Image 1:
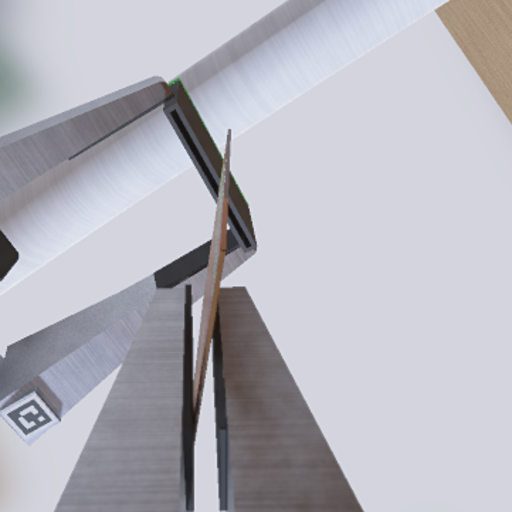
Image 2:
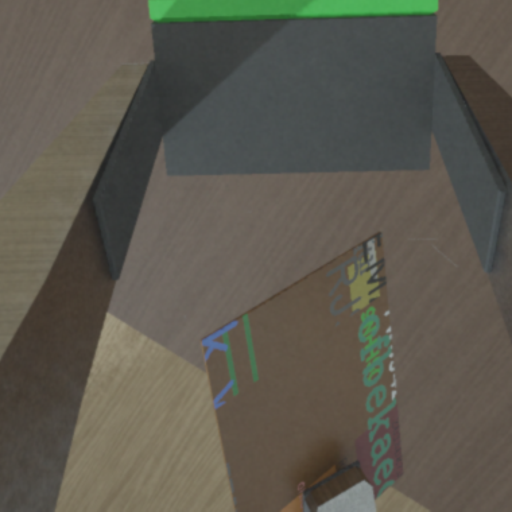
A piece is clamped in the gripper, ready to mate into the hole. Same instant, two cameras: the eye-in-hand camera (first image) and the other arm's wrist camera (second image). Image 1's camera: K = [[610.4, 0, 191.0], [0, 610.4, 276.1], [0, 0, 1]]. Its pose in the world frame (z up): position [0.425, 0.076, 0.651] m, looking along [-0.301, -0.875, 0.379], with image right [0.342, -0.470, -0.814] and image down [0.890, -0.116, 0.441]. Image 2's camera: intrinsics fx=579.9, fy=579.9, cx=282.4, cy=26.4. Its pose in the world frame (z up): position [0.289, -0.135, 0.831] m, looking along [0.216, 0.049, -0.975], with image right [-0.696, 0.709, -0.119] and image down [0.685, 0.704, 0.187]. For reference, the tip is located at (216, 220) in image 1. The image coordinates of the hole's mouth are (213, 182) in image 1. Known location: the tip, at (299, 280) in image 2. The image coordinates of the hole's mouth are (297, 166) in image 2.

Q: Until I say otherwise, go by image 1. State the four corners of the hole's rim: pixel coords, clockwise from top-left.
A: (169, 113), (175, 109), (251, 245), (246, 247)

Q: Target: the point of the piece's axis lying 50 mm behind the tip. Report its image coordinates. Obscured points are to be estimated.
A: (208, 298)

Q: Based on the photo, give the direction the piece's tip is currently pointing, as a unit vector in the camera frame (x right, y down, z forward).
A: [0.07, -0.43, 0.90]

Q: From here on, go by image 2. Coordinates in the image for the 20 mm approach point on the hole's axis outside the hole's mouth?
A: (299, 241)

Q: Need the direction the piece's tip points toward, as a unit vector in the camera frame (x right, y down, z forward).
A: [-0.12, -0.96, -0.27]

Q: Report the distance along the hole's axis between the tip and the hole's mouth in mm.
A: 31.0 mm

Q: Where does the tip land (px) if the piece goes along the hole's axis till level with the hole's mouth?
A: (296, 167)

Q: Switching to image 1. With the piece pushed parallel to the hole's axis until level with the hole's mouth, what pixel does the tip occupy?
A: (212, 183)

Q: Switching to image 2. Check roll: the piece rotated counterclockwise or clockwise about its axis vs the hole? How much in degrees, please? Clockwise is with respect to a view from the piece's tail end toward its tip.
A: clockwise, 35.7°

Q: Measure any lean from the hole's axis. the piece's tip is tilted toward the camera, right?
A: no

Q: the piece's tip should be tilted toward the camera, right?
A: yes

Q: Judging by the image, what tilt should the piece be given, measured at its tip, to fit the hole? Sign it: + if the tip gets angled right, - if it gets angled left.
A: 5.2°

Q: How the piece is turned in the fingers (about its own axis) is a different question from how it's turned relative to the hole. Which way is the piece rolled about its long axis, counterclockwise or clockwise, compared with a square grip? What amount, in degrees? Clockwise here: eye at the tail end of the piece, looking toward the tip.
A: clockwise, 8.6°

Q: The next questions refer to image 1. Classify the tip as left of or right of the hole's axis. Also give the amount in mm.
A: left, 0.1 mm
